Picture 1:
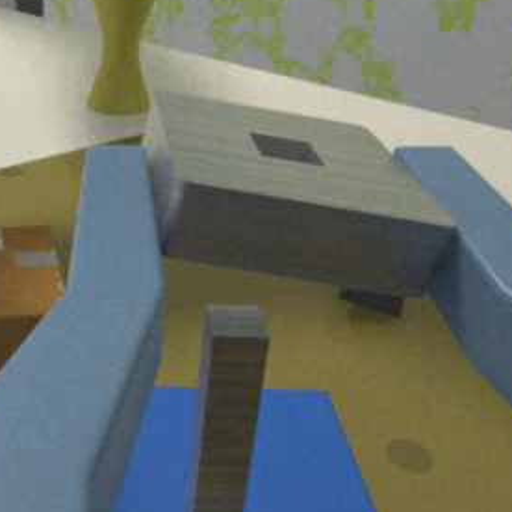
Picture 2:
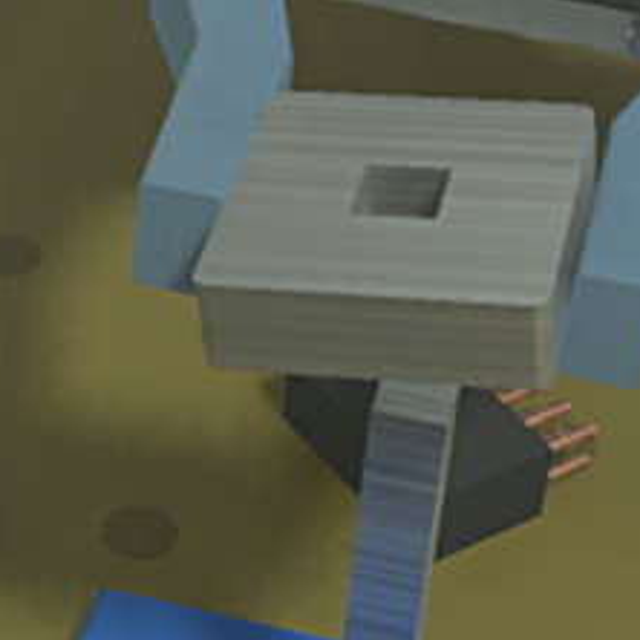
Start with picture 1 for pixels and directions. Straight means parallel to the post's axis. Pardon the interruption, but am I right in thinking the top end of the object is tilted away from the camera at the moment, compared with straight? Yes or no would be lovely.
Yes
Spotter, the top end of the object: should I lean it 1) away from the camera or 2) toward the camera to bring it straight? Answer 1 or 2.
2
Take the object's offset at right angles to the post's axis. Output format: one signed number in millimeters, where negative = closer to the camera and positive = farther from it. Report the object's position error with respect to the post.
2
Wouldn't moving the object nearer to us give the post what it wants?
Yes
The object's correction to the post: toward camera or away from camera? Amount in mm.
Toward camera, 2 mm.
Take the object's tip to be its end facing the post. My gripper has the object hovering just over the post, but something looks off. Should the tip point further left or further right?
Further right.
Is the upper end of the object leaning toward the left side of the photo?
No
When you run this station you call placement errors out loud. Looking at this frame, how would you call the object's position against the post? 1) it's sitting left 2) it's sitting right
2
